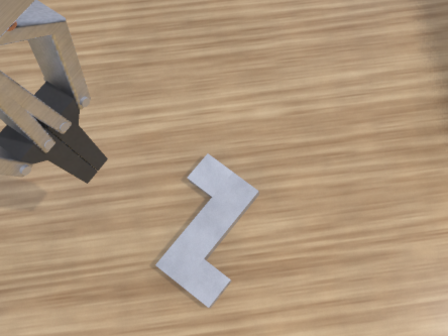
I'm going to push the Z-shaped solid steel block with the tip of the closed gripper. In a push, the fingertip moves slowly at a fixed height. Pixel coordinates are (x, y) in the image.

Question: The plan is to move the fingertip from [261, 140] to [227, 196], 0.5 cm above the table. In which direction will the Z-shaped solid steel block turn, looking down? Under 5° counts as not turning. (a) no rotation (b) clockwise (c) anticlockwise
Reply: a
